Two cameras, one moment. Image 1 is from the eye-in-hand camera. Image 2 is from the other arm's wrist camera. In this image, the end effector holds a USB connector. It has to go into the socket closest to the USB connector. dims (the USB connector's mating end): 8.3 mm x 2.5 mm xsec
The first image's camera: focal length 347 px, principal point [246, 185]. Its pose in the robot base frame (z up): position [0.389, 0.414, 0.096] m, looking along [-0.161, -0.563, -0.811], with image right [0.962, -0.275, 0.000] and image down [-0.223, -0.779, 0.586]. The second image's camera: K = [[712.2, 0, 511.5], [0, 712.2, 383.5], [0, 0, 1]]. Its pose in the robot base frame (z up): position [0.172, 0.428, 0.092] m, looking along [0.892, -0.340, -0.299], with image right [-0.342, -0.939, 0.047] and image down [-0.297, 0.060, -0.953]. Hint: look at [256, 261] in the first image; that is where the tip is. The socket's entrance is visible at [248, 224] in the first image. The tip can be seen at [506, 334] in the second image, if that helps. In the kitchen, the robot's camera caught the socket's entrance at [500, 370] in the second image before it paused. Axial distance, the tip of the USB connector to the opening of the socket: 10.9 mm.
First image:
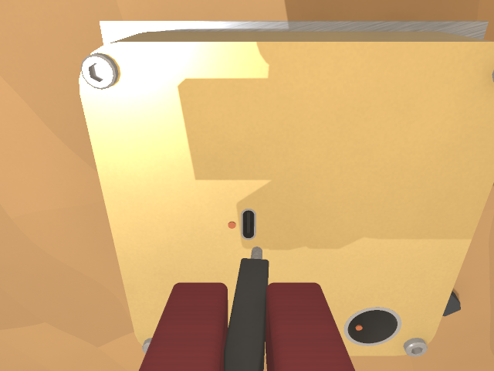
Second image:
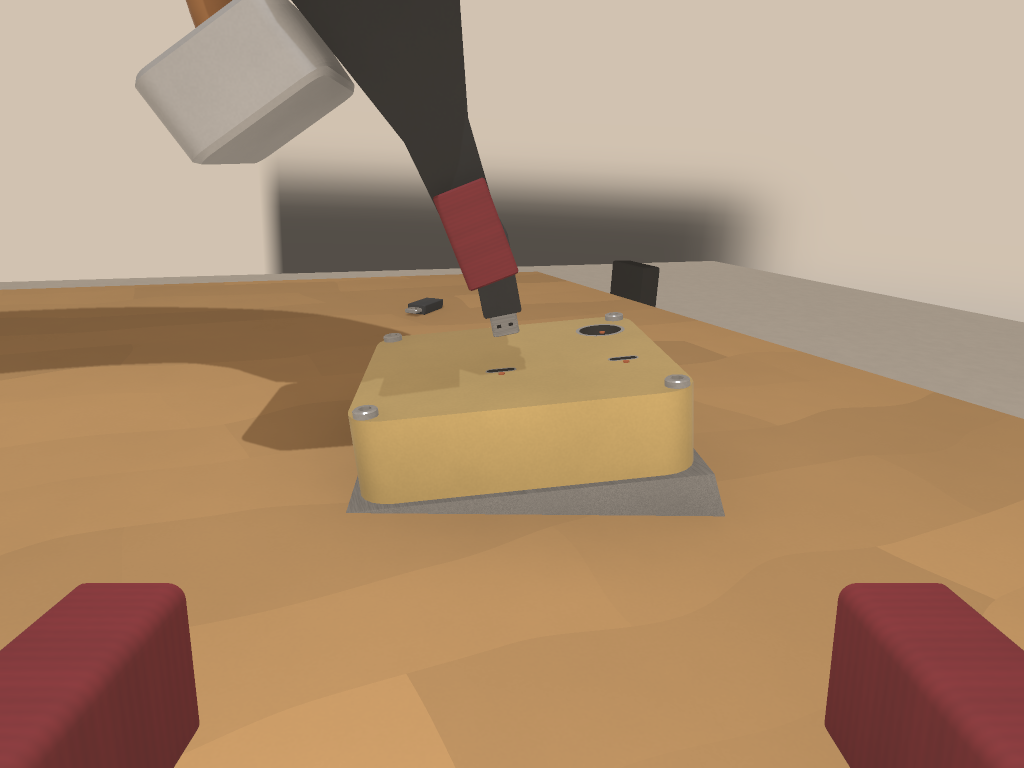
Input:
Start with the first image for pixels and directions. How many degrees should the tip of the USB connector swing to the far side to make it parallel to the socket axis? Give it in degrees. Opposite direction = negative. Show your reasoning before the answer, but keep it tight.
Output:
Tip at [256, 261]
20 mm back along its center line: [249, 325]
If it were straight, that would be at [259, 334]
The difference has a component of 8.1 px to the near side
At about 3.74 px/mm, that's 8.1 / 3.74 = 2.2 mm
Its rear end leans asin(2.2 / 20) = 6° that way, so its tip points to the far side
Answer: -6
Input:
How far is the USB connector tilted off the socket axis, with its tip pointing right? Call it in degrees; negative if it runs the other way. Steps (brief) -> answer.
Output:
Tip at [256, 261]
20 mm back along its center line: [249, 325]
If it were straight, that would be at [259, 334]
The difference has a component of 10.0 px left
At about 5.5 px/mm, that's 10.0 / 5.5 = 1.8 mm
Its rear end leans asin(1.8 / 20) = 5° that way, so its tip points right
Answer: 5
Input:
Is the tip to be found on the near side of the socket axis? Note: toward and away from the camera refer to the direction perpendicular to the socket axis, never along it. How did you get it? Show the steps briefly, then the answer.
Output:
The first image: tip at [256, 261], socket at [248, 224]
The second image: tip at [506, 334], socket at [500, 370]
Let g be the gap along the axis, d the offset away from the first image's camera, and s the offset to the right in the first image
s ≈ 1.9 mm
In the first image it looks 8.5 mm out along the axis: 0.57 g + 0.82 d - 0.01 s = 8.5
In the second image it looks 11.0 mm out along the axis: 0.96 g + 0.02 d + 0.29 s = 11.0
Solving: g = 10.8 mm, d = 2.9 mm
Answer: No
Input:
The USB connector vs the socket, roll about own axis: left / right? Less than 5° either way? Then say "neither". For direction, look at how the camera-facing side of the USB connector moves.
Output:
neither
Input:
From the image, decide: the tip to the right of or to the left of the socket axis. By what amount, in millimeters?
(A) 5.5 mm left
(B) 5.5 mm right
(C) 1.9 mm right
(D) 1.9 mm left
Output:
C
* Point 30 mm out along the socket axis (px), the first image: [249, 320]
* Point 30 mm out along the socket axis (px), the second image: [492, 274]
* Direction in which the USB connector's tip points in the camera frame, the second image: [0.18, 0.90, 0.40]
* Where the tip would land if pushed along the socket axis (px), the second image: [509, 367]
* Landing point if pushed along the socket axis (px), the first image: [255, 233]
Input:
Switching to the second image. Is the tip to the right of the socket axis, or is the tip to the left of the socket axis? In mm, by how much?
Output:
Right, 2.7 mm
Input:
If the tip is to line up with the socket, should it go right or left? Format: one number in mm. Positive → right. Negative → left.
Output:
-2.7
